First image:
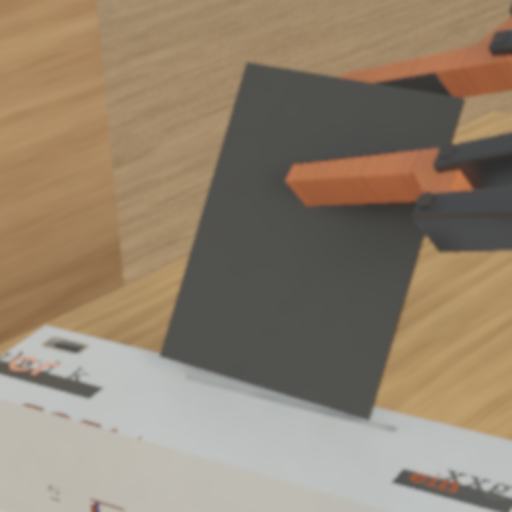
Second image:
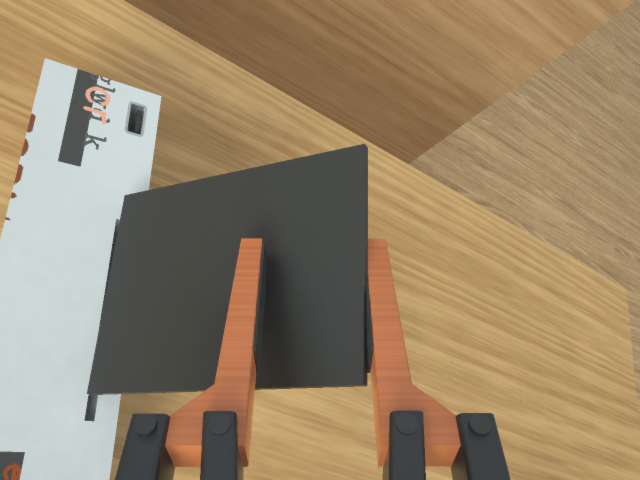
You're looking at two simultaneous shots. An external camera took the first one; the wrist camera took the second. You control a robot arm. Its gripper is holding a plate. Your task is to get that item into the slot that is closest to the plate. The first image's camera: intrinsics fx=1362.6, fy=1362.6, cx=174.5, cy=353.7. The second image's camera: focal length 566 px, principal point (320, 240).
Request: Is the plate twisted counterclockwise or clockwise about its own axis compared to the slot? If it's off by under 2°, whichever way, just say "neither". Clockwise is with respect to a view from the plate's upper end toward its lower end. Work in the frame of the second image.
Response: neither

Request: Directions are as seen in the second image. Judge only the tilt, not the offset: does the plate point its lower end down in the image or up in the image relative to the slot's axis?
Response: Up

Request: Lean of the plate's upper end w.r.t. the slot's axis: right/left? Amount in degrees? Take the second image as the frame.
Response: Right, 34°

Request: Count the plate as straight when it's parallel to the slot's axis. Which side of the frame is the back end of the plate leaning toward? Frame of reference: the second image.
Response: Right

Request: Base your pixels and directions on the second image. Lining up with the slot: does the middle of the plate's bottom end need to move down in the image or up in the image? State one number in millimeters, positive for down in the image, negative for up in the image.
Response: +7.2

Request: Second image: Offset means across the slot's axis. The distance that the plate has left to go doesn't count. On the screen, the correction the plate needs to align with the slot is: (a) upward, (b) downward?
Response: (b) downward
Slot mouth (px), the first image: (284, 401)
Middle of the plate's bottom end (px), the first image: (260, 387)
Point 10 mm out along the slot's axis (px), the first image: (283, 369)
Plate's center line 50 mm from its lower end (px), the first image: (311, 213)
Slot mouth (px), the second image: (106, 312)
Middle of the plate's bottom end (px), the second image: (109, 288)
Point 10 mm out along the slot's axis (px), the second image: (113, 304)
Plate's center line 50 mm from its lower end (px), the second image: (240, 271)
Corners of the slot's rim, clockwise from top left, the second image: (116, 218), (124, 220), (94, 421), (84, 420)
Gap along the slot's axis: 3.0 mm
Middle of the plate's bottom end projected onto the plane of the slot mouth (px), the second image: (107, 291)
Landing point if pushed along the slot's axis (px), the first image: (260, 396)
